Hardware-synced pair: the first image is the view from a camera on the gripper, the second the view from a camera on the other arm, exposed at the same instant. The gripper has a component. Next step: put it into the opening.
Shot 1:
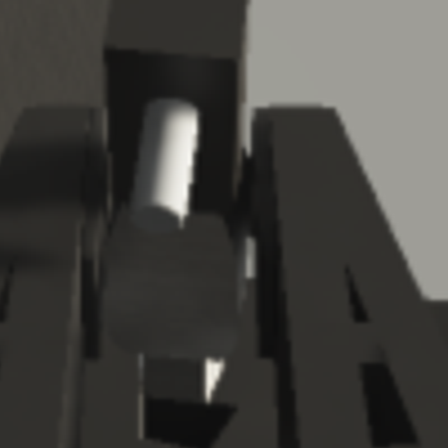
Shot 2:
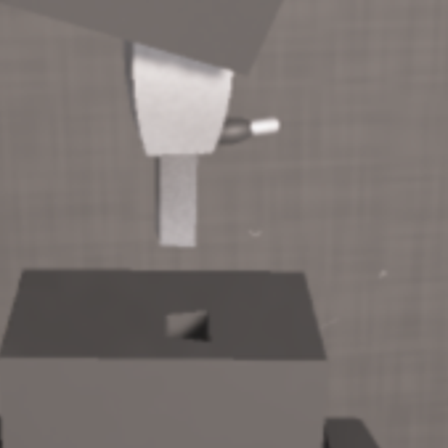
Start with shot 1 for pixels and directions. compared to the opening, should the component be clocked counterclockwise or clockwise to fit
clockwise
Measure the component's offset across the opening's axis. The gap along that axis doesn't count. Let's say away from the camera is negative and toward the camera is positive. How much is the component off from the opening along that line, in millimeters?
+1.5 mm
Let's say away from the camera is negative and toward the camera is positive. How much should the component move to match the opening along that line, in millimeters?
-1.5 mm
